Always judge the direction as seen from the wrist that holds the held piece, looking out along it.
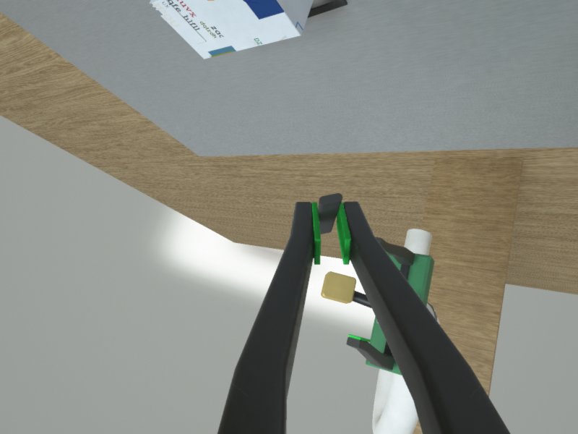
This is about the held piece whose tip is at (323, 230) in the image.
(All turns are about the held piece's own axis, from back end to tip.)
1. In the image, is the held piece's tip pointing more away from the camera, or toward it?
Away
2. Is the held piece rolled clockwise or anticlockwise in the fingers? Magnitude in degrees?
Anticlockwise, 11 degrees
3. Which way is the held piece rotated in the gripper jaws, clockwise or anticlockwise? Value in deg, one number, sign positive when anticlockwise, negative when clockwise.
11
